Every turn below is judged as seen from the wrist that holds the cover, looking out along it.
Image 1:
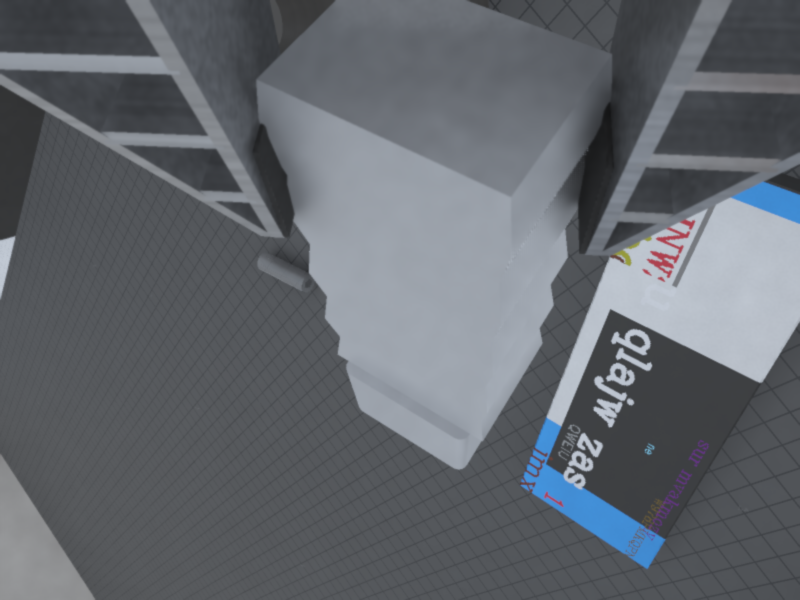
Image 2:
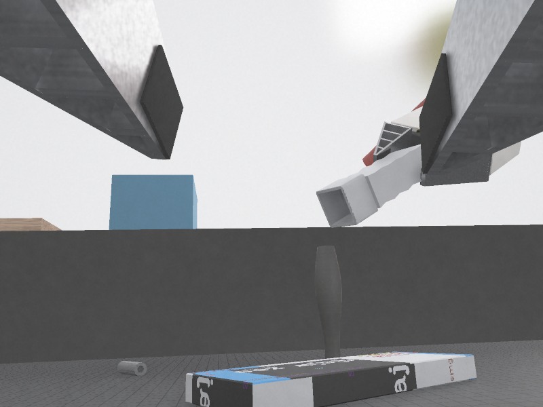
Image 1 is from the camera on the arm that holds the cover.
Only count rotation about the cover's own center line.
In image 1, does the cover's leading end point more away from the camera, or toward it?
Away
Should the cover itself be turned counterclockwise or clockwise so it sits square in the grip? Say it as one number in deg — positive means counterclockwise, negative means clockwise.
27
